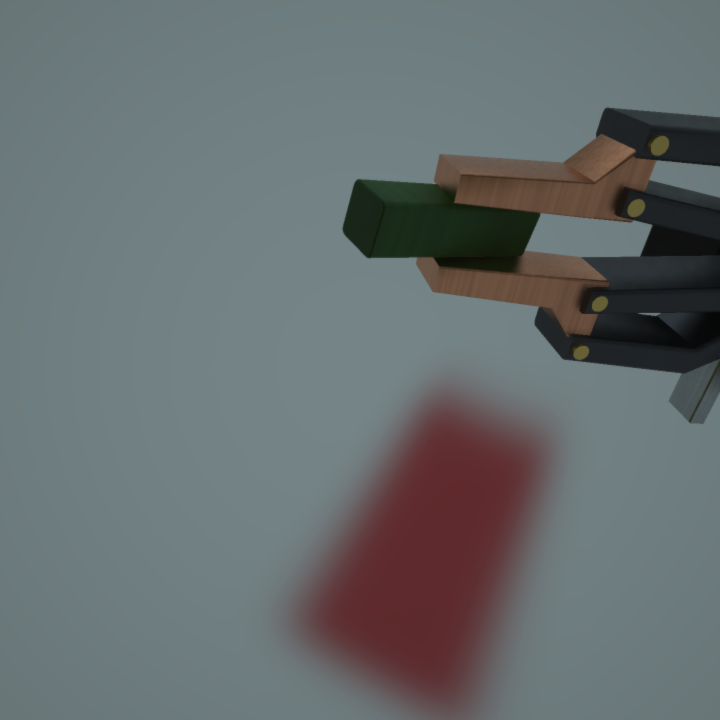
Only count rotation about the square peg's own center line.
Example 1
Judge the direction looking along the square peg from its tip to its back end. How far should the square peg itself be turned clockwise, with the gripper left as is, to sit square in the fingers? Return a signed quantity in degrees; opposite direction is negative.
-7
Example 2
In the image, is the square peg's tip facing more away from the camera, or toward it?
toward
